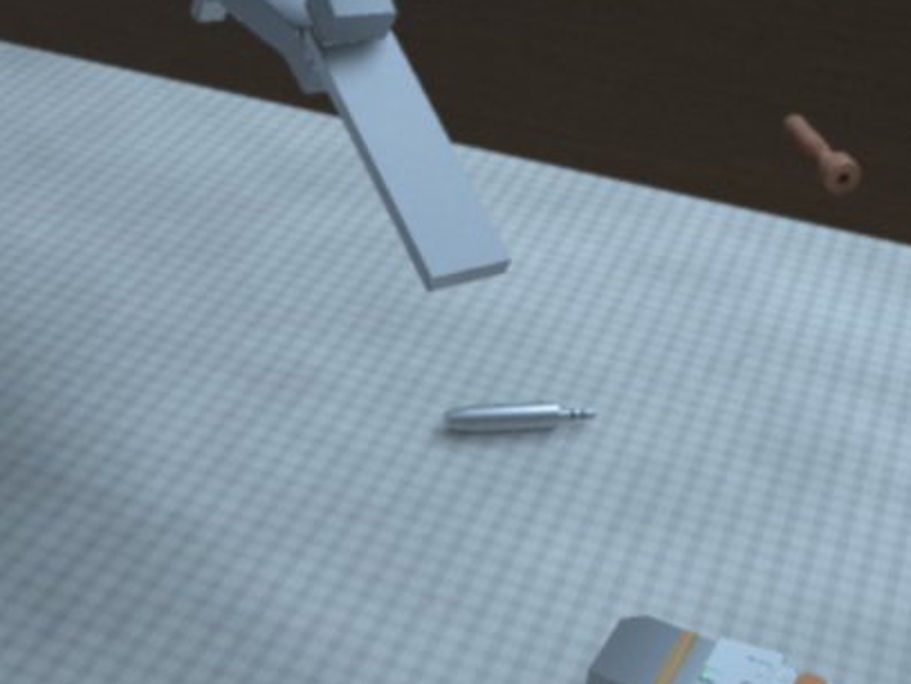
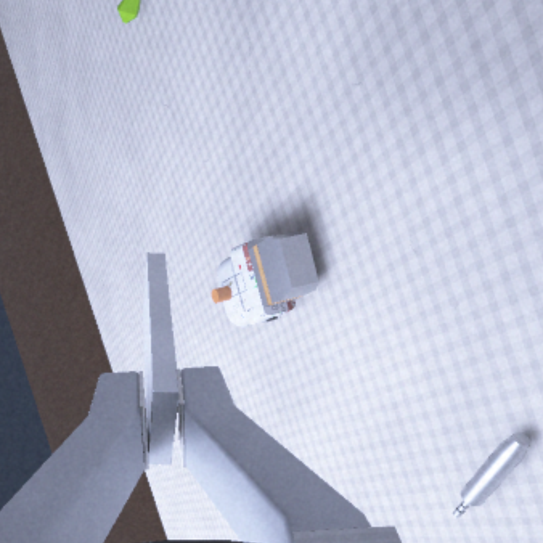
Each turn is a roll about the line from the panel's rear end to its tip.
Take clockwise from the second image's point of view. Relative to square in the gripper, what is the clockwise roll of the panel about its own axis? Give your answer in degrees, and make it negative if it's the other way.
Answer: 7.2
